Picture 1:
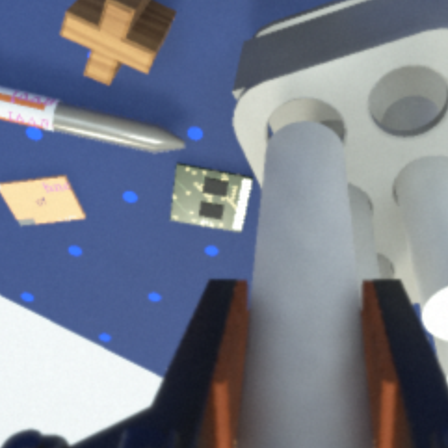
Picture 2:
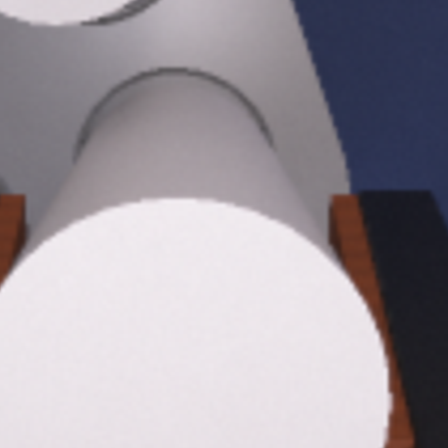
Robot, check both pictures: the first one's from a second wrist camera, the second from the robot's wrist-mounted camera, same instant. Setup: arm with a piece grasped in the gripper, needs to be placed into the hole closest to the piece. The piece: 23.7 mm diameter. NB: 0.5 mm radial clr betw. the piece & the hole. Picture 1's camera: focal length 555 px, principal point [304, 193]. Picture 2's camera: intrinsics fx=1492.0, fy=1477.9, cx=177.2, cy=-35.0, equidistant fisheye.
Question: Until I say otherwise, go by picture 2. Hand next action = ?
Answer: It's lined up and straight, so guide it straight in.
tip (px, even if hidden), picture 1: [304, 153]
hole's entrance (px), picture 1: [306, 134]
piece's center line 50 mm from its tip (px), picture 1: [304, 273]
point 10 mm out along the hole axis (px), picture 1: [306, 151]
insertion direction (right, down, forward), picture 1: [0.00, -0.61, 0.79]
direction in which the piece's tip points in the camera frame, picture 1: [0.00, -0.61, 0.79]
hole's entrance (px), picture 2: [174, 168]
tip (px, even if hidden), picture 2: [177, 180]
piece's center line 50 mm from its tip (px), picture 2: [177, 251]
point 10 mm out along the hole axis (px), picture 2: [174, 177]
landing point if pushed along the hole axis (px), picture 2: [177, 169]
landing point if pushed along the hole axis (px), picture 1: [304, 134]
